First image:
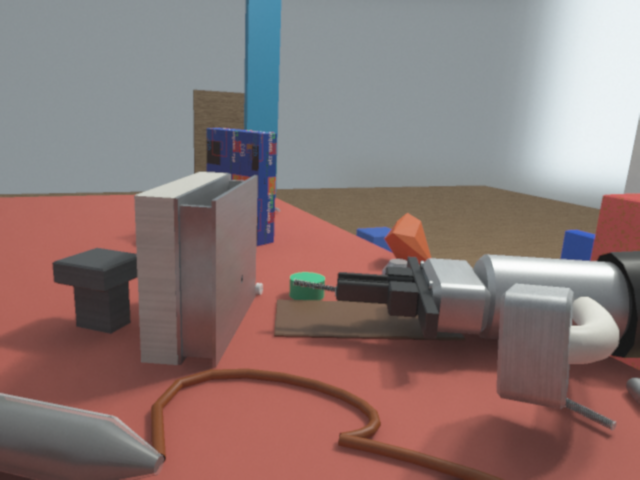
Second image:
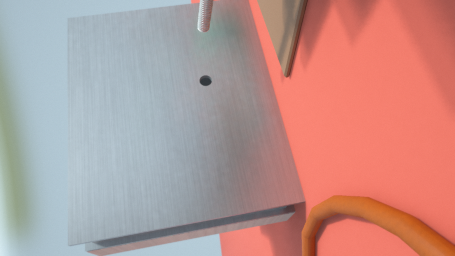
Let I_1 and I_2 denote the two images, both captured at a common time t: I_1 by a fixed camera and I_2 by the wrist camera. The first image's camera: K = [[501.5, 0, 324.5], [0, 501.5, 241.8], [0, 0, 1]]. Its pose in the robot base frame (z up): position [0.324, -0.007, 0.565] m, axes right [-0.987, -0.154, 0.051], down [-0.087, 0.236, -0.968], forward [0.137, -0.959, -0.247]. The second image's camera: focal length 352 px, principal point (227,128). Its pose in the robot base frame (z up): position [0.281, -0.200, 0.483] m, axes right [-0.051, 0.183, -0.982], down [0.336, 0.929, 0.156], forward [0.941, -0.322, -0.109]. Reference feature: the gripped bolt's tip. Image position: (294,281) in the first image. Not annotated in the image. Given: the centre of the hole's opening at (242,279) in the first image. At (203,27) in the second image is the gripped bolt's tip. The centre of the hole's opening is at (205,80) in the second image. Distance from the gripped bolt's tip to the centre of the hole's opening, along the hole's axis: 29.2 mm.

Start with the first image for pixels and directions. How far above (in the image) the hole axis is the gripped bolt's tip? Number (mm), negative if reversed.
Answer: +0.3
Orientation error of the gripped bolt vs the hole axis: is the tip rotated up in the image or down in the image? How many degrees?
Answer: up, 6°
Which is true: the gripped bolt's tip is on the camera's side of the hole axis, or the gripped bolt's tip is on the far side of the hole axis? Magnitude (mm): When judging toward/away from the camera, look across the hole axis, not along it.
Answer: far side, 1.4 mm
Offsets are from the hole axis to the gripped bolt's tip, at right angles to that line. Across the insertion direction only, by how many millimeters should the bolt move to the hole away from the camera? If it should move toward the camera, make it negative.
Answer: -1.4 mm
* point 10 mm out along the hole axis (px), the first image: (259,280)
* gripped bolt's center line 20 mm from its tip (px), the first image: (329,288)
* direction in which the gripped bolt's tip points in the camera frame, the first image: [-0.98, -0.17, 0.05]
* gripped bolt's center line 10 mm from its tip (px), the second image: (206,5)
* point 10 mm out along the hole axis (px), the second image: (205,66)
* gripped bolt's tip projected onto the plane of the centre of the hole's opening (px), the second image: (205,77)
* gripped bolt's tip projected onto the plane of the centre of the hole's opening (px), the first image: (242,278)
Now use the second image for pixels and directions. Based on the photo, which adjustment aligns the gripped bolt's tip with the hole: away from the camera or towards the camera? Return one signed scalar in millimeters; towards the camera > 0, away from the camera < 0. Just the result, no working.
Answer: +1.4
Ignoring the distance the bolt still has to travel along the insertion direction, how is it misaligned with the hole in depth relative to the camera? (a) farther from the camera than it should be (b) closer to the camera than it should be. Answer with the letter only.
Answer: a
